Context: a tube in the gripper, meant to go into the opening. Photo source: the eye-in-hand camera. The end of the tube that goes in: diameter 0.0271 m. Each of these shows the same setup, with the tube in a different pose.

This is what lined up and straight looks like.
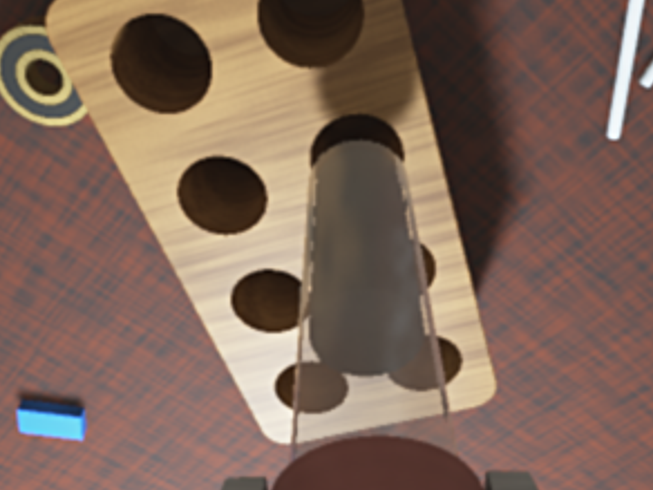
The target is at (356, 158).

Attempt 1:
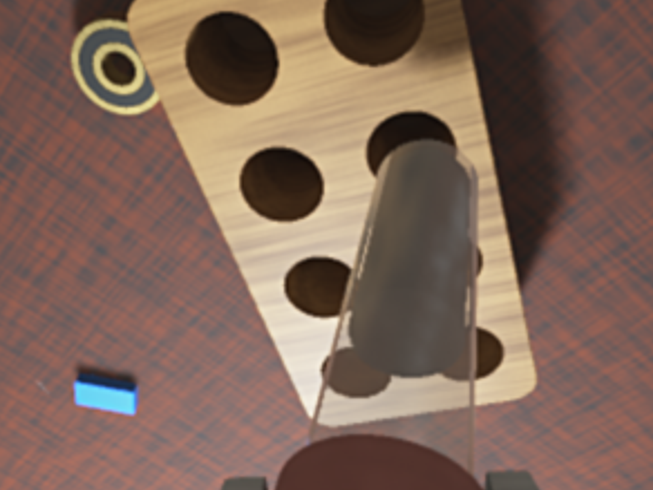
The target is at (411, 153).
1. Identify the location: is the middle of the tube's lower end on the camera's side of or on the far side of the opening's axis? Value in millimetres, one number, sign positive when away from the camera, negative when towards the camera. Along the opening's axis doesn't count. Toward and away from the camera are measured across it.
-4
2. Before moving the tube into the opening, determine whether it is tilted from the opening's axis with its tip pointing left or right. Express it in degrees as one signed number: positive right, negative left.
6

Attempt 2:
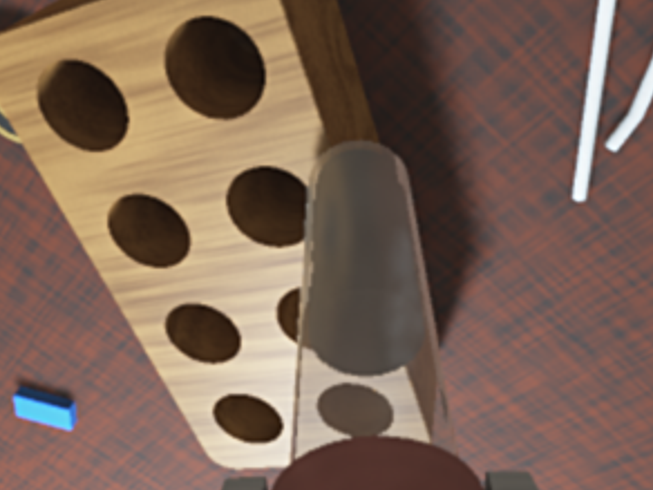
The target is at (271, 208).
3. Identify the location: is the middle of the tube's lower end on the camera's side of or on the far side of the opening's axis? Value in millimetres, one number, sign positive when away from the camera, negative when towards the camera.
-20
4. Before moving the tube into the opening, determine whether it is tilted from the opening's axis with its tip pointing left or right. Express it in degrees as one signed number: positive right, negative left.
-9

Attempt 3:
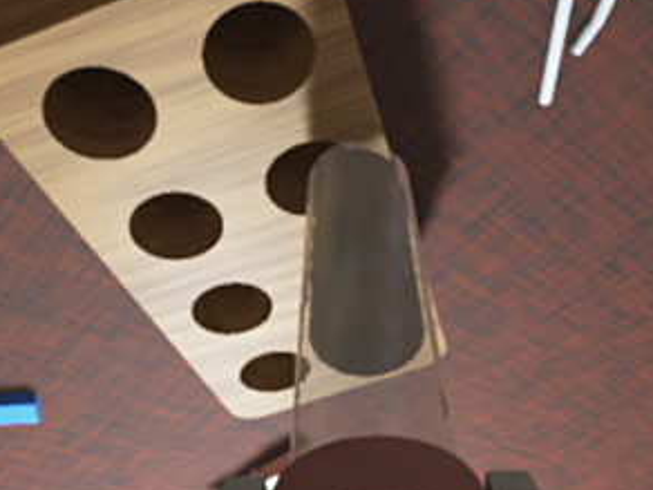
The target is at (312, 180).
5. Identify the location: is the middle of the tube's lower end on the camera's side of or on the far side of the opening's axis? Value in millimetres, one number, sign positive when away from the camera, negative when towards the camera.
-3
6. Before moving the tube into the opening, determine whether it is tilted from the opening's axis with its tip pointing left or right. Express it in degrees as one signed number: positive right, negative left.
7

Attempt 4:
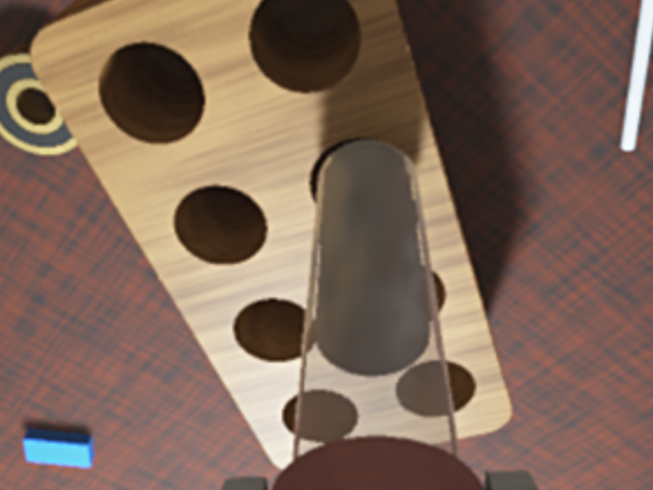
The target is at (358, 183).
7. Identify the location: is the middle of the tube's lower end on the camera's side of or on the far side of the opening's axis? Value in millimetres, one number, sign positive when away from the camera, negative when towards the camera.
-2
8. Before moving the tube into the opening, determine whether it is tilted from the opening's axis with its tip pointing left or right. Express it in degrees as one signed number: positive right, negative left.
1

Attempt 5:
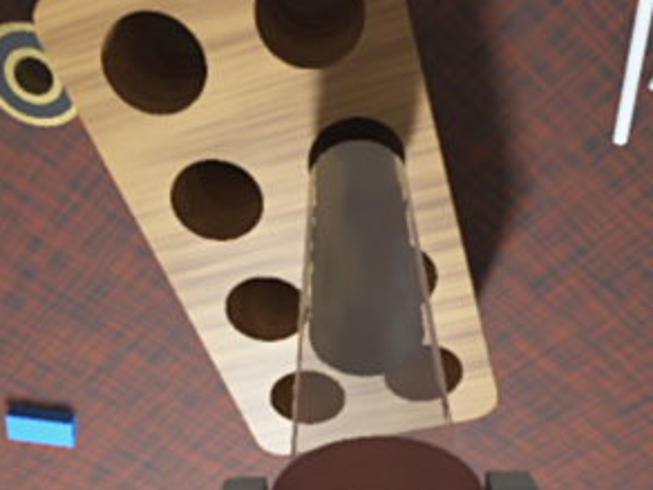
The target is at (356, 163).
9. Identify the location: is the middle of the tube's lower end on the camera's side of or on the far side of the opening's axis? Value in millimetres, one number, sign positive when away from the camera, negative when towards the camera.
2
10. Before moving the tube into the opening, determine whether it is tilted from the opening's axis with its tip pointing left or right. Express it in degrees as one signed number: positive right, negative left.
0

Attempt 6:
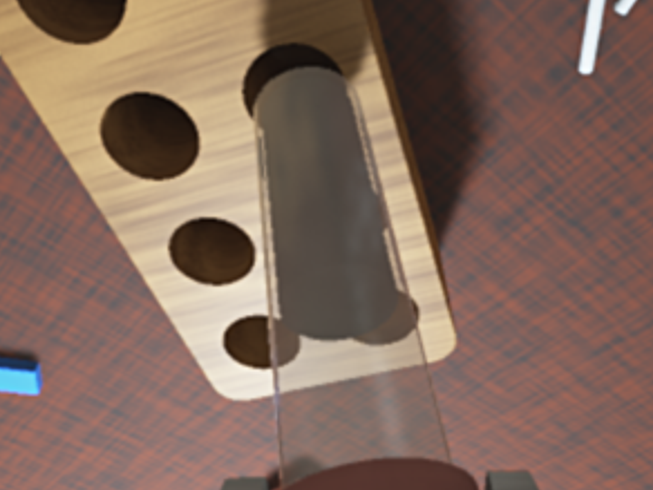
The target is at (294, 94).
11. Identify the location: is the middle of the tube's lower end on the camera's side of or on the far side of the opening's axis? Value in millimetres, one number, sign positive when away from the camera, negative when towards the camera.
-1
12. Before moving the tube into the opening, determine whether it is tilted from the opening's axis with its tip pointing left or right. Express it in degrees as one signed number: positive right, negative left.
-8

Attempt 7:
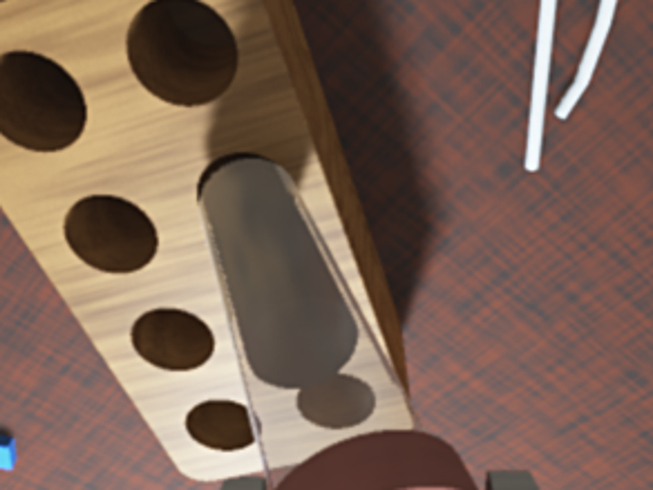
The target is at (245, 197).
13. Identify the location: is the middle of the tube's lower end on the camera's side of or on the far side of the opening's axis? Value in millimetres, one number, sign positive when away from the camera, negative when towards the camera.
-2
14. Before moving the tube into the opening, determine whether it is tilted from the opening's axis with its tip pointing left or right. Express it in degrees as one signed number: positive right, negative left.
-15
